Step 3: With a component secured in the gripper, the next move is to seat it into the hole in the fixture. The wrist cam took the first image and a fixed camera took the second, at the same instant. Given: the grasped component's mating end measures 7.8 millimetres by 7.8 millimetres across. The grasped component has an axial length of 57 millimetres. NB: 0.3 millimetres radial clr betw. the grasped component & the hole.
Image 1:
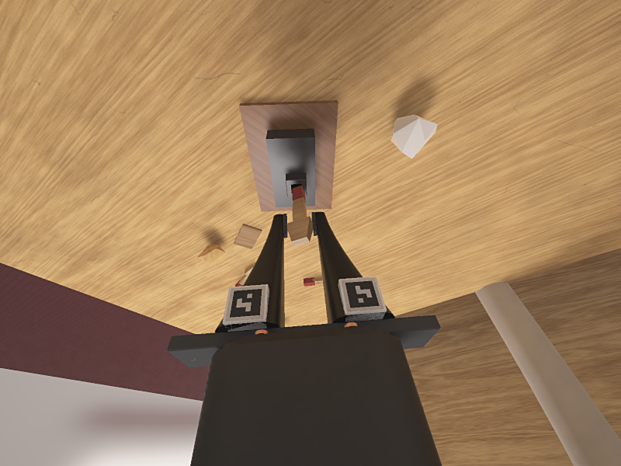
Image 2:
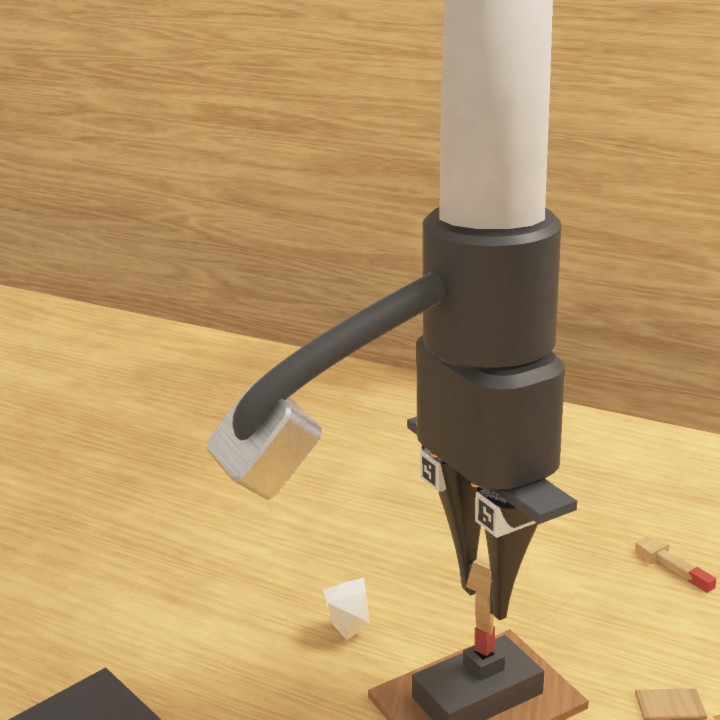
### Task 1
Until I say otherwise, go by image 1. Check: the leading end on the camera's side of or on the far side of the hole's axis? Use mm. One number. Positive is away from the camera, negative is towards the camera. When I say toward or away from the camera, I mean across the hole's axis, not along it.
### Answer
1.6
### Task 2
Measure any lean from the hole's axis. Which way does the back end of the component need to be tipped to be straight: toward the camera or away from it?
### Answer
The back end needs to be tipped away from the camera.
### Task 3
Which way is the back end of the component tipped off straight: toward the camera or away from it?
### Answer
The back end is tipped toward the camera.
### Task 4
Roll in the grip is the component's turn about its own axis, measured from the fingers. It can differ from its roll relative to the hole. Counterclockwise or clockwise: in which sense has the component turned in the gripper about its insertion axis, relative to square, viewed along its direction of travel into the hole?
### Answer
Counterclockwise
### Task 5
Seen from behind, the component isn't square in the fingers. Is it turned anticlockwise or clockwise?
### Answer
anticlockwise
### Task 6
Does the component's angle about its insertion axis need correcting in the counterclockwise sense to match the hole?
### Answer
No.
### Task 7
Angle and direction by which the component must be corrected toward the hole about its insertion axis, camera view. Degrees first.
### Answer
20° clockwise
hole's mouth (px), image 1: (296, 188)
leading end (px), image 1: (298, 190)
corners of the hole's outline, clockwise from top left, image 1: (290, 184), (301, 183), (302, 192), (291, 193)
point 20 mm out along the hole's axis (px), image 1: (296, 204)
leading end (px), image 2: (484, 649)
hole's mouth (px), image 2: (484, 652)
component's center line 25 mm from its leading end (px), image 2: (484, 612)
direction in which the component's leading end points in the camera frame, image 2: [0.06, 0.89, 0.45]
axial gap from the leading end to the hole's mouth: 0.4 mm
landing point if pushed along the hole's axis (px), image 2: (484, 650)
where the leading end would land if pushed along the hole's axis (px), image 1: (298, 190)
